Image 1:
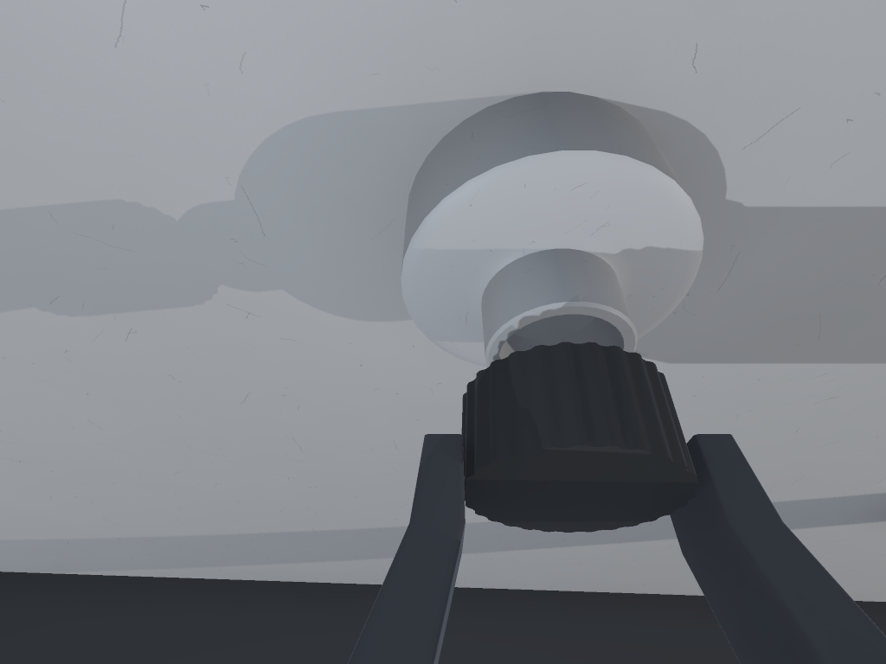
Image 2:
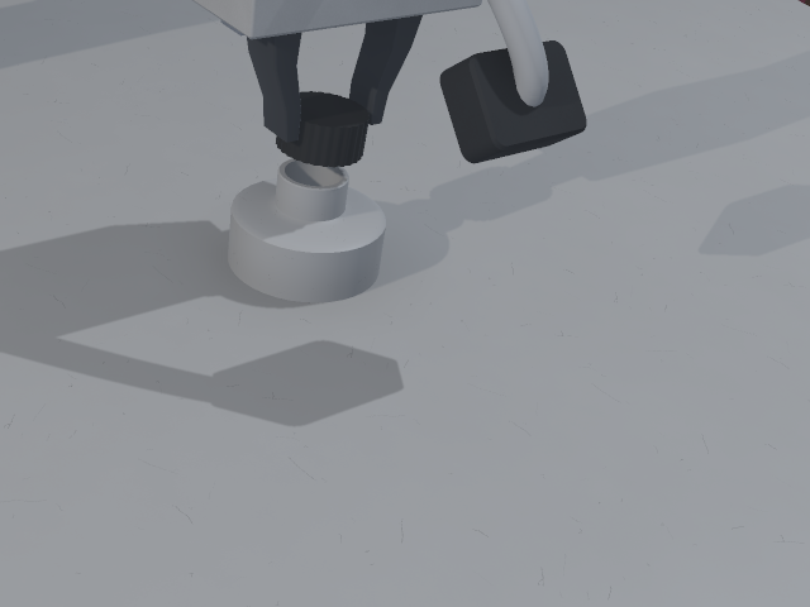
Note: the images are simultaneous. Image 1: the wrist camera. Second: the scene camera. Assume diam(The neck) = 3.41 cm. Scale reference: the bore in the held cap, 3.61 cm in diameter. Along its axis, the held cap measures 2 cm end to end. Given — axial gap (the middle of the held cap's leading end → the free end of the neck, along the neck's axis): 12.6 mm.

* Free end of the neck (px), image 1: (560, 355)
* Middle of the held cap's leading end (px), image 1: (561, 403)
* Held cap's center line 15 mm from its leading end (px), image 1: (570, 472)
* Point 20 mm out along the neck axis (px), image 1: (576, 435)
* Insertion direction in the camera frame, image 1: [0.00, -0.76, 0.65]
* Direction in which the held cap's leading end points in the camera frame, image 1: [0.05, -0.76, 0.64]
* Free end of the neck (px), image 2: (313, 172)
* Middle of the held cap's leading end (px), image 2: (319, 147)
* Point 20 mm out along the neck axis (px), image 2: (318, 134)
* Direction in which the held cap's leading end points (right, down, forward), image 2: [-0.18, 0.85, 0.50]
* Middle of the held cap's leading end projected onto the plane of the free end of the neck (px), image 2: (316, 171)
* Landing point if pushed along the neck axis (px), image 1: (551, 356)

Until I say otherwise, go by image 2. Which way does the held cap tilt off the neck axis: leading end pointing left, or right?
Left

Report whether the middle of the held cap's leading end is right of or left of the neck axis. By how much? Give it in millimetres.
Right, 1.3 mm

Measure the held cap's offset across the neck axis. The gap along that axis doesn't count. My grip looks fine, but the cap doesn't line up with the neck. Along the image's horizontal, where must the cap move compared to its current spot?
To the left of it.

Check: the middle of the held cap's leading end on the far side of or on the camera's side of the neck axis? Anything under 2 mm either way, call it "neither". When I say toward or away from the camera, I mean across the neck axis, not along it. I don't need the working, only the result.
neither

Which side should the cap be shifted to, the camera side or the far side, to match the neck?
The camera side, 1.3 mm.

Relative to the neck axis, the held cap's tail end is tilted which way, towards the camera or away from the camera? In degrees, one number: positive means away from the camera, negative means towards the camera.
+2

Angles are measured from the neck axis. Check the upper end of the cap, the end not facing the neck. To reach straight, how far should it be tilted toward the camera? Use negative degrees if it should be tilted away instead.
2°

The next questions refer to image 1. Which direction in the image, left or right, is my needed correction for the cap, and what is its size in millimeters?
Right, 1.8 mm

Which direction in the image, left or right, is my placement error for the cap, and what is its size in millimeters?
Left, 1.8 mm

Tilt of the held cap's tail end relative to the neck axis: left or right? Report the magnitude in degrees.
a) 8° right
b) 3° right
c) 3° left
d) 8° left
c

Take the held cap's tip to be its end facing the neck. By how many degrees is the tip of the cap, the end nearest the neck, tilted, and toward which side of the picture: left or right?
3° to the right
